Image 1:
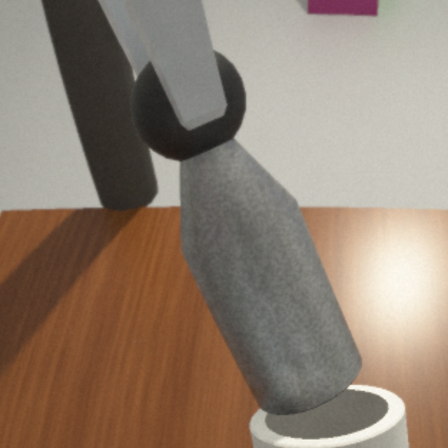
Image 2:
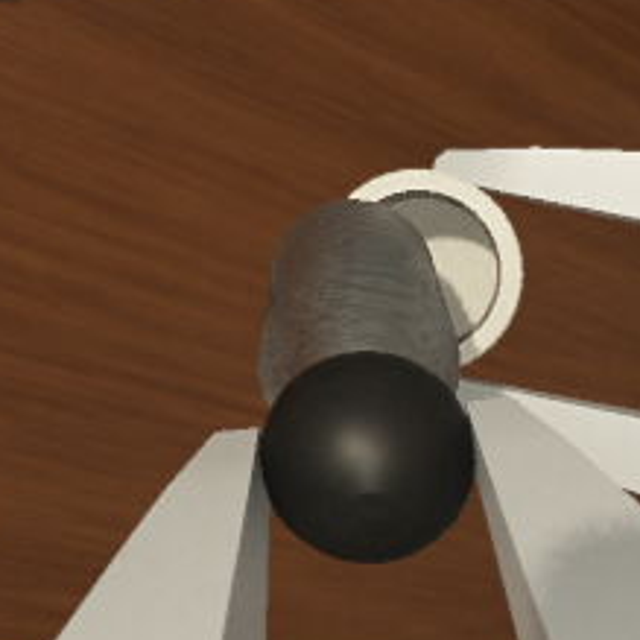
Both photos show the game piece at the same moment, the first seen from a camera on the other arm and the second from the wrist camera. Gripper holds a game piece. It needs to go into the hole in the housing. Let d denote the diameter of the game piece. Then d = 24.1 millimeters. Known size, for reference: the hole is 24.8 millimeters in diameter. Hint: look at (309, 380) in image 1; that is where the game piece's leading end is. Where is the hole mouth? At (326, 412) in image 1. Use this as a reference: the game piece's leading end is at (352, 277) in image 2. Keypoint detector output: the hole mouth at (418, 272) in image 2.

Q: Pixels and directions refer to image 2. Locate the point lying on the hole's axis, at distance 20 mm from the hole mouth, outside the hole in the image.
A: (414, 271)

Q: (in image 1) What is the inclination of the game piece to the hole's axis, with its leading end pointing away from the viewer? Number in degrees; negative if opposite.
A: 9

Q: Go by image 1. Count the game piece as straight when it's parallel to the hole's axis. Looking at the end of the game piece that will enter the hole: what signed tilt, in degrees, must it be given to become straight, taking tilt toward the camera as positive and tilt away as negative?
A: 9°

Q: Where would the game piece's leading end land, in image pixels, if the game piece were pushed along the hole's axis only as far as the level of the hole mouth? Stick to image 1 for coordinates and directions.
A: (311, 397)

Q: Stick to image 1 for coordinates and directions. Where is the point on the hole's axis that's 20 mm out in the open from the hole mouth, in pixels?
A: (313, 314)

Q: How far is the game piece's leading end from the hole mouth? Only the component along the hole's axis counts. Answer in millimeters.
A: 3.7 mm

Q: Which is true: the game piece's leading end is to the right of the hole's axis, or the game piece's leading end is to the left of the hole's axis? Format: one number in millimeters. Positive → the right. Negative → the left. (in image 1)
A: -2.6

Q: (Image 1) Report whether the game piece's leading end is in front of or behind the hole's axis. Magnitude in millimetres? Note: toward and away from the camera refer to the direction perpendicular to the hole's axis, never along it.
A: 9.3 mm behind

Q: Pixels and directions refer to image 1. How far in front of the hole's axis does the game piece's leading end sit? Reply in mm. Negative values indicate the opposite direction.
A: -9.3

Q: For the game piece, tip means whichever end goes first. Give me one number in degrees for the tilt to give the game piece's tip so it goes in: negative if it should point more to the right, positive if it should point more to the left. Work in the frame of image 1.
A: +16°

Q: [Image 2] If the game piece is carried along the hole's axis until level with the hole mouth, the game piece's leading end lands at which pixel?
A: (354, 277)

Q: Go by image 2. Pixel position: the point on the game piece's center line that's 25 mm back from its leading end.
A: (357, 335)

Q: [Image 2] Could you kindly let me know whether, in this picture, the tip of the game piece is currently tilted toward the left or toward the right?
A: The tip is tilted toward the left.

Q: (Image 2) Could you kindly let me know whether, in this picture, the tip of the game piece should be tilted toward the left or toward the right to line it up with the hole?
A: The tip should be tilted toward the right.

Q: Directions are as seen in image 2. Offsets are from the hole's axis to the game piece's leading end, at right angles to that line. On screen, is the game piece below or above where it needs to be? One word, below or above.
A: below

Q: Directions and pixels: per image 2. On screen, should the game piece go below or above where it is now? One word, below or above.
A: above
